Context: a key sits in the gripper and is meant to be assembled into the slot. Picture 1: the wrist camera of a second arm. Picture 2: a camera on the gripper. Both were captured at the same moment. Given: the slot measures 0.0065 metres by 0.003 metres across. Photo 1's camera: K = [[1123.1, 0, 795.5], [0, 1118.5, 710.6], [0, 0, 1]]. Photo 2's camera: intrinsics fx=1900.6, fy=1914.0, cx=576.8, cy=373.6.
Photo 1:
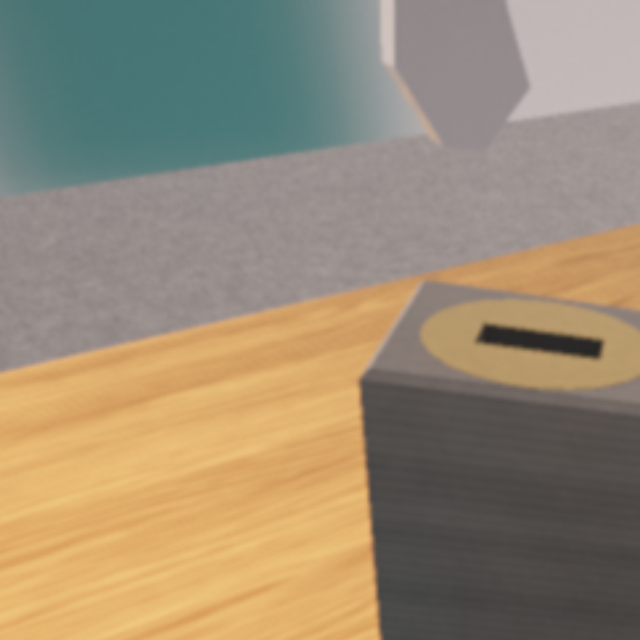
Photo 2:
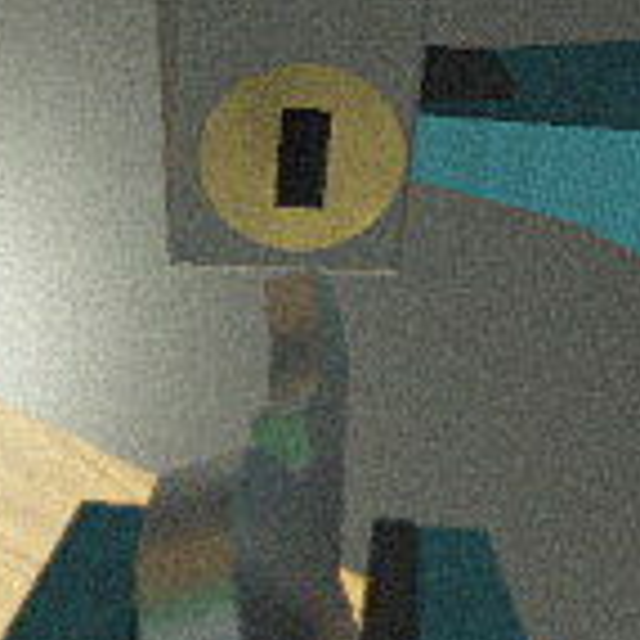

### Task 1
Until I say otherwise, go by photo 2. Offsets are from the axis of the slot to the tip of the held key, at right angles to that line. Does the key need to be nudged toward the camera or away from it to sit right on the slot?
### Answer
Toward it

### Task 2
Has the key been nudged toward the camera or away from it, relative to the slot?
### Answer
Away from it

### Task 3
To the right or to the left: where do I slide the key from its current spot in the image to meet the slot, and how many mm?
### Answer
To the right, 1.1 mm

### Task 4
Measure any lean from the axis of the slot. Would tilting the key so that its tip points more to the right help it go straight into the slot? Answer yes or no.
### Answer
no

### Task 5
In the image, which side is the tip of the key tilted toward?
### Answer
Right

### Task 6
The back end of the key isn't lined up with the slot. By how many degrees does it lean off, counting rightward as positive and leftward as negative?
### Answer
-6.8°

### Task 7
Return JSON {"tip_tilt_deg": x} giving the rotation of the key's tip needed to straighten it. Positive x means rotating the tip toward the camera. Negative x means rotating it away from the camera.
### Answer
{"tip_tilt_deg": 2.4}

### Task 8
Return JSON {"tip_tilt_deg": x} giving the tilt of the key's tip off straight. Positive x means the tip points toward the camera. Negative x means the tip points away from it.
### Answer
{"tip_tilt_deg": -2.4}

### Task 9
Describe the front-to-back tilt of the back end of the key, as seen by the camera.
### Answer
Leaning toward the camera

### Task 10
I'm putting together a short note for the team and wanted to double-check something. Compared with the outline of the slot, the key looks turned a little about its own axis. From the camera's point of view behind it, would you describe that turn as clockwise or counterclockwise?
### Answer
Counterclockwise

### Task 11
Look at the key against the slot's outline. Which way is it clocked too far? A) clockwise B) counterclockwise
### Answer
B
